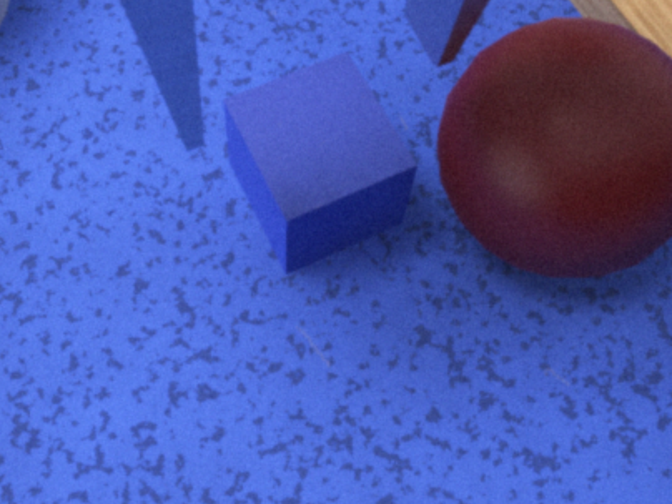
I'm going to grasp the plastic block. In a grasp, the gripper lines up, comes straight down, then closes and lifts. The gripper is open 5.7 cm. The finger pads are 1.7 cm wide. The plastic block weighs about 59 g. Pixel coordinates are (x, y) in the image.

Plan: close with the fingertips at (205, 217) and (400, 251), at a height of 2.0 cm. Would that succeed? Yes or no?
No
